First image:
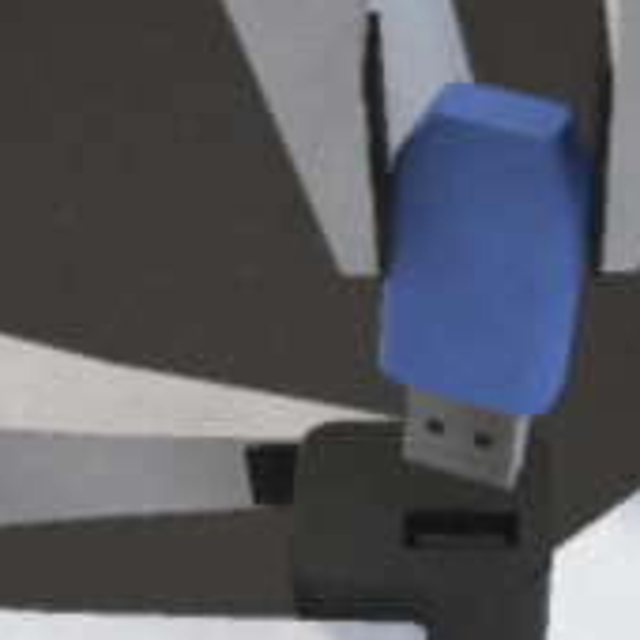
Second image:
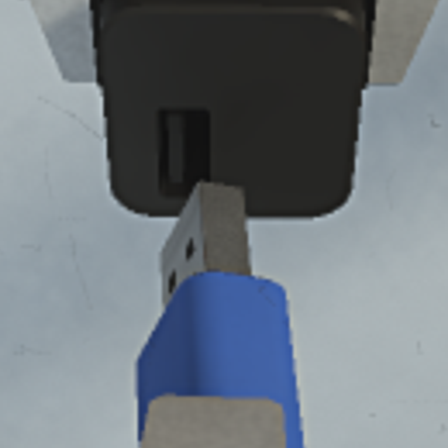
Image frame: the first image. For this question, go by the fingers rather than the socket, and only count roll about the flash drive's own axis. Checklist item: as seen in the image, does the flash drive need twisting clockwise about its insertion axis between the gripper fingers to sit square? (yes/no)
No
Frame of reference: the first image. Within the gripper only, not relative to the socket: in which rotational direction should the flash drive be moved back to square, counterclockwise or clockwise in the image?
Counterclockwise
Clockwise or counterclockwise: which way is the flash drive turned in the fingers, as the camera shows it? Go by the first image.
clockwise
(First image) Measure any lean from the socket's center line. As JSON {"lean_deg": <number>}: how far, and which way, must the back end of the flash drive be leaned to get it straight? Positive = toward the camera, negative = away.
{"lean_deg": 5}
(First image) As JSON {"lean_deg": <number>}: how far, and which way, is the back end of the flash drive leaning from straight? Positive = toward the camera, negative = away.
{"lean_deg": -5}
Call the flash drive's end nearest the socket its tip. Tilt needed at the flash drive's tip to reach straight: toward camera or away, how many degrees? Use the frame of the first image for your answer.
Away, 5°
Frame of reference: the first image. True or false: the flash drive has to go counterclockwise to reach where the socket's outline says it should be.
True.
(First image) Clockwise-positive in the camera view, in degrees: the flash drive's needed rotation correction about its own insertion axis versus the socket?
-19°
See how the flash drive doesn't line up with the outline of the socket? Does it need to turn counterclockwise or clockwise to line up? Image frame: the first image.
counterclockwise
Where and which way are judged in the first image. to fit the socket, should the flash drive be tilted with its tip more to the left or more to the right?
right
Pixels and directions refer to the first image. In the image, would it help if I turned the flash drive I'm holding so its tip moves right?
Yes
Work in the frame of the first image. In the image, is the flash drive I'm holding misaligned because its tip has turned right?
No
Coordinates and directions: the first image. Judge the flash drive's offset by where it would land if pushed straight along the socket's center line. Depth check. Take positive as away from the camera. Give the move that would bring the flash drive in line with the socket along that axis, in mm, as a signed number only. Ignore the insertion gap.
-1.8
